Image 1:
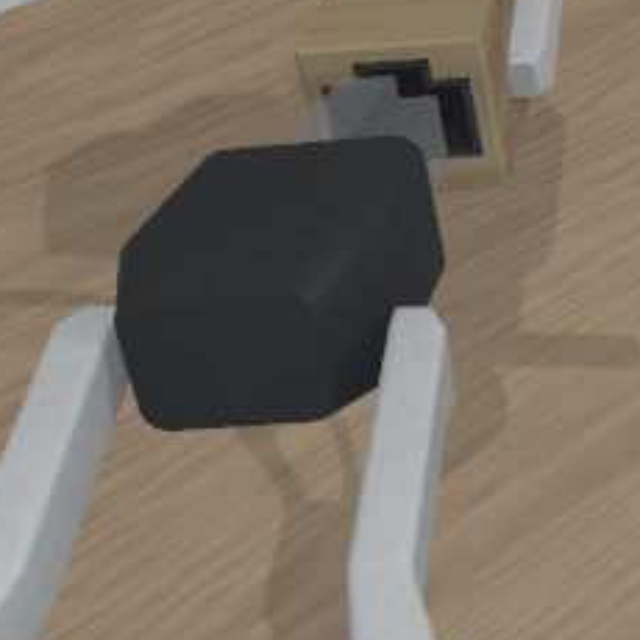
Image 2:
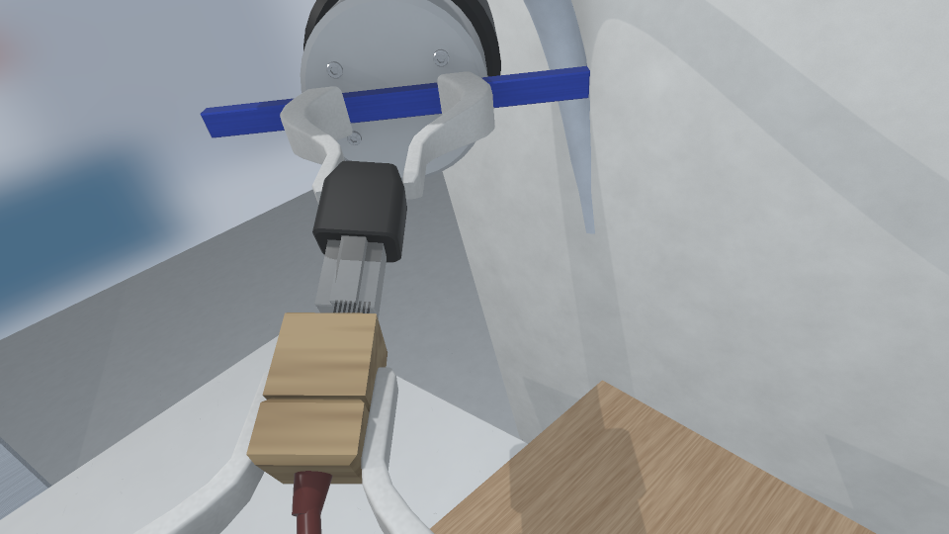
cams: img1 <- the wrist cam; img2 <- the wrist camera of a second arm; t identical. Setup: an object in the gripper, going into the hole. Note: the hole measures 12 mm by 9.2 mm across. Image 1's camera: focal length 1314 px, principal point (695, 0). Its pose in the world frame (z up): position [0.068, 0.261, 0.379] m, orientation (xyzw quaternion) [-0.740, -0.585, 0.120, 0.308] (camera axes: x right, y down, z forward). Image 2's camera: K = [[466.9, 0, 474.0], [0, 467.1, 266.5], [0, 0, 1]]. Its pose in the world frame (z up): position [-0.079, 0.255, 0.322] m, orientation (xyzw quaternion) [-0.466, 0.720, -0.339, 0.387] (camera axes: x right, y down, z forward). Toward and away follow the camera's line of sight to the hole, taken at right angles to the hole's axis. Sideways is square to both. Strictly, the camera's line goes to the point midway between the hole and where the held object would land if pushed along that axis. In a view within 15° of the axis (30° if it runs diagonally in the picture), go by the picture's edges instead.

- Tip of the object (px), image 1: (380, 133)
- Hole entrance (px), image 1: (403, 121)
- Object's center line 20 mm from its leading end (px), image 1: (304, 246)
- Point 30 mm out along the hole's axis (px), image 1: (317, 351)
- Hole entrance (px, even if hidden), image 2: (340, 332)
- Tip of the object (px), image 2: (347, 312)
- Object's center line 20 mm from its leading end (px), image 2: (361, 228)
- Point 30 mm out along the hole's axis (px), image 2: (361, 220)
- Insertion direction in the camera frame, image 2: [0.00, 0.81, -0.59]
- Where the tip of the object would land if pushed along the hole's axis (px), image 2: (344, 329)
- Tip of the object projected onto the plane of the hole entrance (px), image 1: (389, 110)
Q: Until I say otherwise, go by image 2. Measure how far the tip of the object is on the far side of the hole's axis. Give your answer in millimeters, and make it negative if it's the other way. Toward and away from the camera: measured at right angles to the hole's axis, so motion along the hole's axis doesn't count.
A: -1.5
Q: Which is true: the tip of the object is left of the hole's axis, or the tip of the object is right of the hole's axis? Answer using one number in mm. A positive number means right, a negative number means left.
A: 0.7
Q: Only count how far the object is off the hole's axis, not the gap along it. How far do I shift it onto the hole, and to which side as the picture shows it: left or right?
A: 0.7 mm to the left
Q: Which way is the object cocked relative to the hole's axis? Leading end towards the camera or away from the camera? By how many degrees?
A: 9° away
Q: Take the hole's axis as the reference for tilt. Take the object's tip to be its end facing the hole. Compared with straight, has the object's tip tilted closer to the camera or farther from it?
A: Farther from the camera.
